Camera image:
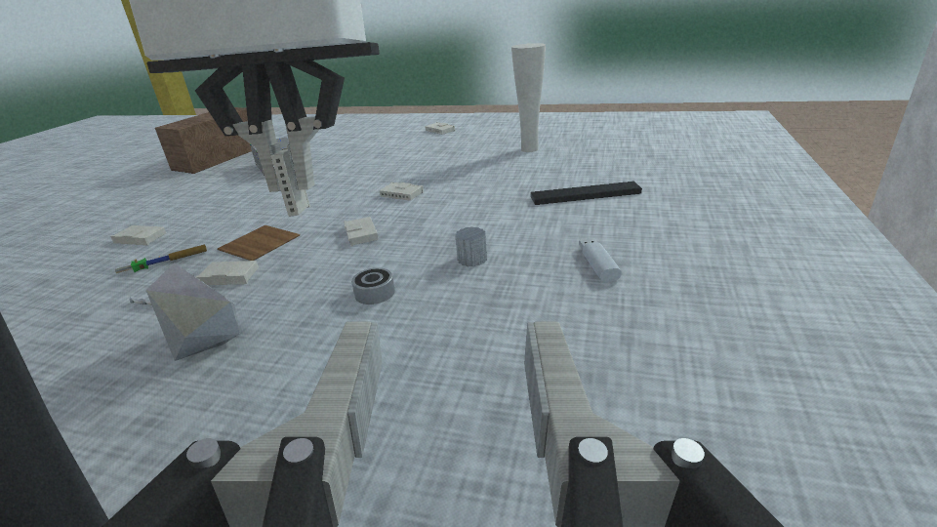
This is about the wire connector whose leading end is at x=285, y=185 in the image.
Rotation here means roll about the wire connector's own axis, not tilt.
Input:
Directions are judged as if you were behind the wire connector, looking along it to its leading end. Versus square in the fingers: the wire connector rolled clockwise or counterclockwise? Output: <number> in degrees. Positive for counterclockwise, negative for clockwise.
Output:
-4
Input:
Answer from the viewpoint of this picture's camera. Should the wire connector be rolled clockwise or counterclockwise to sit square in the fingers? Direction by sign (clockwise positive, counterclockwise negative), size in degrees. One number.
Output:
4
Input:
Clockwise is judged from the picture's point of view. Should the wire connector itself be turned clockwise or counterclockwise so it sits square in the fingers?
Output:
clockwise
